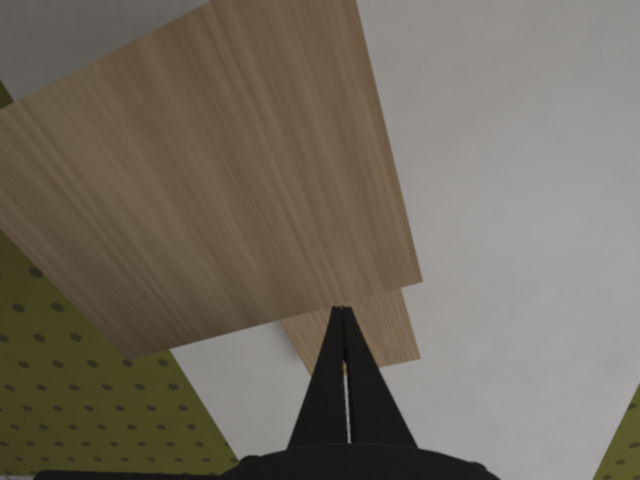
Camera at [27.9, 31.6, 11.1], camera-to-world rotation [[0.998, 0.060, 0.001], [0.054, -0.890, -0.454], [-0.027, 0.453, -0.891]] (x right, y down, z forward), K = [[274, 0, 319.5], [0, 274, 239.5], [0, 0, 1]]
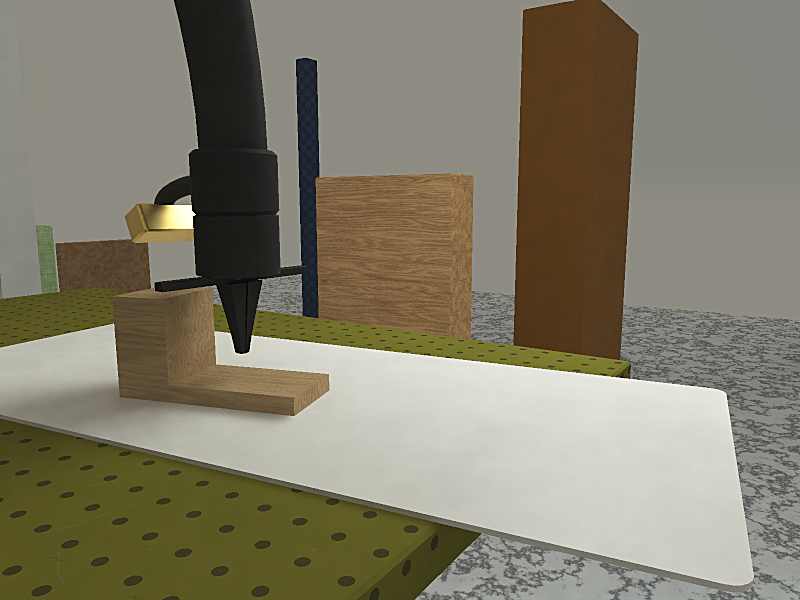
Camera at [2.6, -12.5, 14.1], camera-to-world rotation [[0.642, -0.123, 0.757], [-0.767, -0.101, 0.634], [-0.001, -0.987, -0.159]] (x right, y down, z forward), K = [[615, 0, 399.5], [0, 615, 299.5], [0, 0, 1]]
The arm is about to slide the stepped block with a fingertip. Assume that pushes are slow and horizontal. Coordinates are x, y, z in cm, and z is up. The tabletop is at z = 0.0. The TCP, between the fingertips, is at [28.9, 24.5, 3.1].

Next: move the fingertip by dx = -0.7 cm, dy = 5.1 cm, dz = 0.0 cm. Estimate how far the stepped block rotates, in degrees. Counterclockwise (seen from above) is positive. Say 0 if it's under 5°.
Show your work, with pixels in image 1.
The push goes from [341, 312] to [334, 176].
In image 1, it goes mostly up.
The center of mass is at [288, 218].
The push's line passes right of the center of mass.
Pushing up, right of the center of mass, turns it counterclockwise.
Answer: 6
